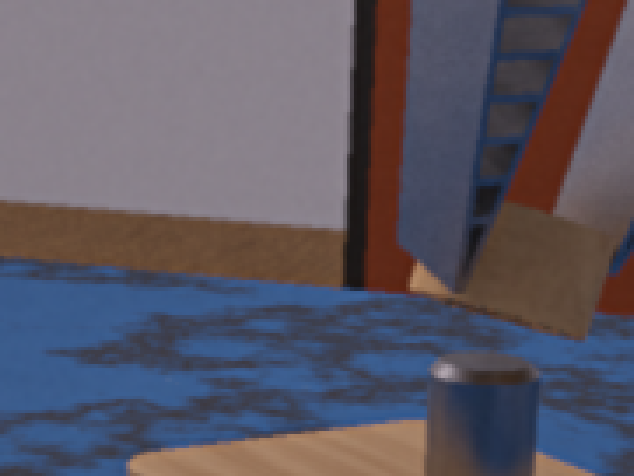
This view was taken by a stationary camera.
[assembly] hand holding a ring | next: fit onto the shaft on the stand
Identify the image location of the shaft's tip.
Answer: (485, 361)

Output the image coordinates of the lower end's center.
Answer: (496, 315)

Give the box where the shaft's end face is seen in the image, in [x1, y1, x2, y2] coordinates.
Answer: [440, 351, 530, 371]

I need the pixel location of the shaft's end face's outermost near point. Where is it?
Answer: (484, 371)

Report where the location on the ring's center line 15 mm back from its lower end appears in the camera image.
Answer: (521, 235)

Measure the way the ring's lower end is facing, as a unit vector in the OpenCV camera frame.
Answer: [-0.29, 0.96, 0.00]

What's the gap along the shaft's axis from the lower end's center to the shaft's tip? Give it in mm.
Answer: 9 mm

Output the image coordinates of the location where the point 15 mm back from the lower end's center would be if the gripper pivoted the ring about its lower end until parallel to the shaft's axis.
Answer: (500, 232)

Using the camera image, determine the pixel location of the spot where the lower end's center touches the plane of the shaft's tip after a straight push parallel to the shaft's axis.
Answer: (493, 363)

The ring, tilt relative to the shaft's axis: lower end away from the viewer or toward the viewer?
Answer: toward

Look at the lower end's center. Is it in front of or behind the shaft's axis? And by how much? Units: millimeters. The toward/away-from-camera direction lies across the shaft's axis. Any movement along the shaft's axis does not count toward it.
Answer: Can't tell exactly from this view: somewhere between 5 mm in front and 7 mm behind. I'd look again from closer, or from another side.

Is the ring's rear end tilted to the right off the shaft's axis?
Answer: yes

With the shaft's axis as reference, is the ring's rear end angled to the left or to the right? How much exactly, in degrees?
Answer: right, 14 degrees
